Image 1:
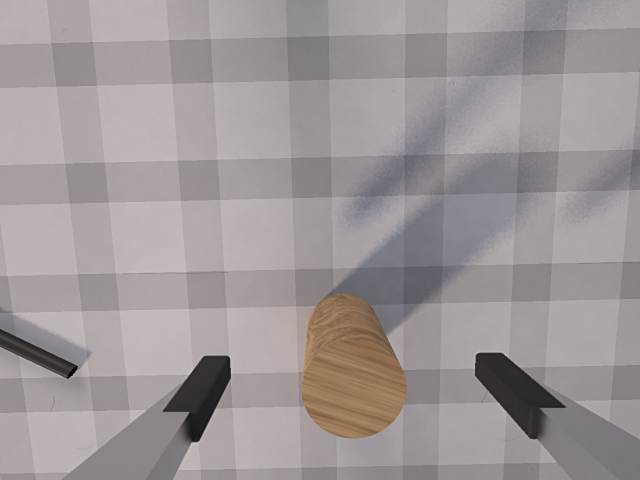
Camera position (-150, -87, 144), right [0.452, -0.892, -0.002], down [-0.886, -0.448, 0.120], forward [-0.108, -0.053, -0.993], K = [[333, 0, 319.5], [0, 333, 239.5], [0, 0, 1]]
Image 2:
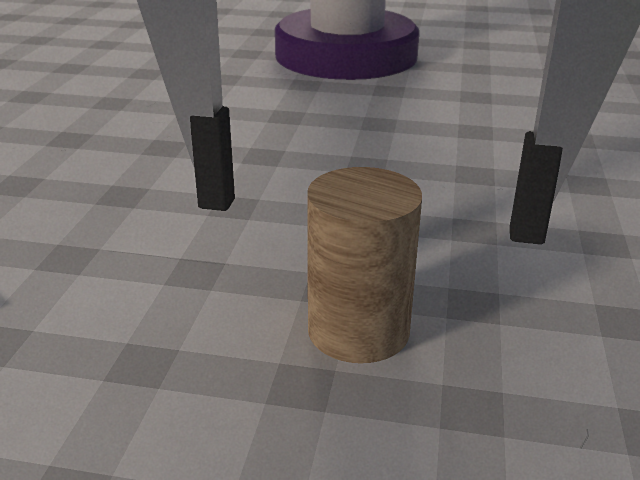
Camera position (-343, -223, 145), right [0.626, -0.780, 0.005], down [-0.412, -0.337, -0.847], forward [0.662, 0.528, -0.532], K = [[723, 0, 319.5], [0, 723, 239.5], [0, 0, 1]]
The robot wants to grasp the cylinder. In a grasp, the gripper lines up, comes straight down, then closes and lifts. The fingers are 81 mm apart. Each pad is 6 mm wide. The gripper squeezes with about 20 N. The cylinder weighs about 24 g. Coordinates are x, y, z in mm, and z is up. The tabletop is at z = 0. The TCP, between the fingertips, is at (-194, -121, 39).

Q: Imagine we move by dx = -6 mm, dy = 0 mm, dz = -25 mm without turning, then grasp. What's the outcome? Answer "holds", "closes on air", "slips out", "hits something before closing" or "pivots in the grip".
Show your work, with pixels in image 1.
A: Open fingertips: (241, 349) and (439, 347)
Their height above the table: 14 mm
Way in: clear.
The fingers overlap it by 34 mm from their tips.
Width at the pads: 31 mm
Once gripped, the pads press on it head-on.
Weight: about 24 g
Center of mass: (347, 353), 3 mm horizontally from the middle of where it's gripped
The pads can hold that.
Answer: holds
